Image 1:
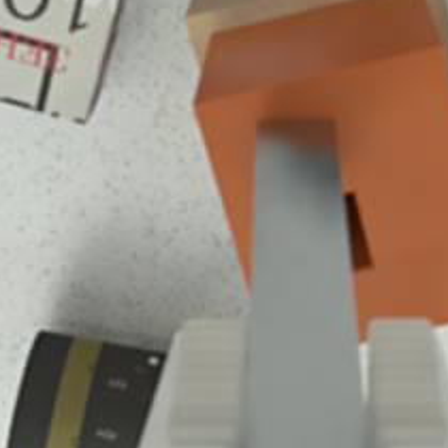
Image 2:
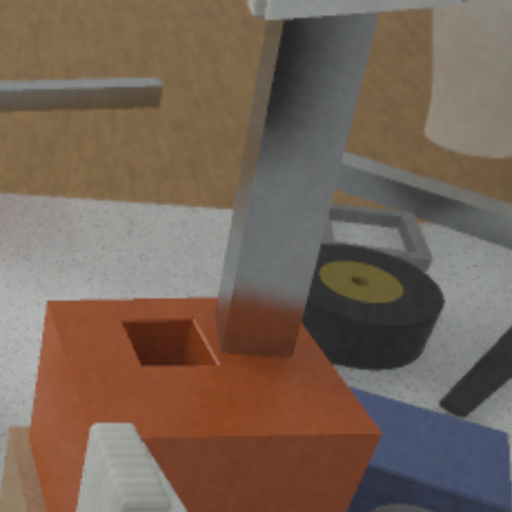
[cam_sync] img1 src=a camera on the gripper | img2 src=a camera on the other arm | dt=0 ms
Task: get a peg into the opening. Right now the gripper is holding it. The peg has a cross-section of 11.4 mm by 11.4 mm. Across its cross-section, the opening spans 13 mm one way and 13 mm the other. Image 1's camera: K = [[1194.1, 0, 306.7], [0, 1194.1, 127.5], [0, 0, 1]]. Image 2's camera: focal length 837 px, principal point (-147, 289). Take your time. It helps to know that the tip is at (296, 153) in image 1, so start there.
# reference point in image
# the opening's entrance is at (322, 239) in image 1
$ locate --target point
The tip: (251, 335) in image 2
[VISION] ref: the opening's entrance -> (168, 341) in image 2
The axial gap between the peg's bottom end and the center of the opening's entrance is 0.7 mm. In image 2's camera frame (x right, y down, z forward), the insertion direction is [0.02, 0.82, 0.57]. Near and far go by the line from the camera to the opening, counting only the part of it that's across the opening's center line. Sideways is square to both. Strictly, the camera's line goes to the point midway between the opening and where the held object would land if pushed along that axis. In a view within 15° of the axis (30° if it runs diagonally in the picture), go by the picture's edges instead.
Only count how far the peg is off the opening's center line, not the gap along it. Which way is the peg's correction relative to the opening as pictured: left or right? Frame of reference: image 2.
Left
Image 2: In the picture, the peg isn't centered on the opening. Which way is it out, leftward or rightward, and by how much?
Rightward, 13.0 mm
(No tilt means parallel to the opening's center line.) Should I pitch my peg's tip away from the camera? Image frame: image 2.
No.
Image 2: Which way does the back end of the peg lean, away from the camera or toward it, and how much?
Toward the camera, 2.4 degrees.
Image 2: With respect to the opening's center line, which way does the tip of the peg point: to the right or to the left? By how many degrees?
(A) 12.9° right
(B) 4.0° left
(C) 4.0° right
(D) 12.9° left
C
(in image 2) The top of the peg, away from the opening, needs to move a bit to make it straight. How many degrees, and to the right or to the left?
4.0° to the right
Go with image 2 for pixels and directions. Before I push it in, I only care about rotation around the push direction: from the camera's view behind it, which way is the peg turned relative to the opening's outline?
Clockwise
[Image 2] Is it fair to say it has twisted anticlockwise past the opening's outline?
No
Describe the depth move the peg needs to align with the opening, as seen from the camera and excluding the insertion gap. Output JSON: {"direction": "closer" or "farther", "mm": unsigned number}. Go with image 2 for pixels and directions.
{"direction": "closer", "mm": 7.3}
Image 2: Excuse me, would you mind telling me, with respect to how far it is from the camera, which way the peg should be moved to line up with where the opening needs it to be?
Nearer the camera
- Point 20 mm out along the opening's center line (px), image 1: (324, 304)
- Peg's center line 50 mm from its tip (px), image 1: (303, 359)
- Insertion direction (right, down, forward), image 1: [0.00, -0.36, 0.93]
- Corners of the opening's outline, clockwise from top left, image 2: (122, 320), (192, 318), (217, 363), (142, 365)
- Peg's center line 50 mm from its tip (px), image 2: (309, 65)
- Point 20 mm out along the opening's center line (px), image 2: (191, 246)
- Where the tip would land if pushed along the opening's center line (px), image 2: (250, 338)
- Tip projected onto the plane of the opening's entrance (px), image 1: (296, 151)
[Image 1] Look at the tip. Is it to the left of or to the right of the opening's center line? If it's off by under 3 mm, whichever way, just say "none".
Left
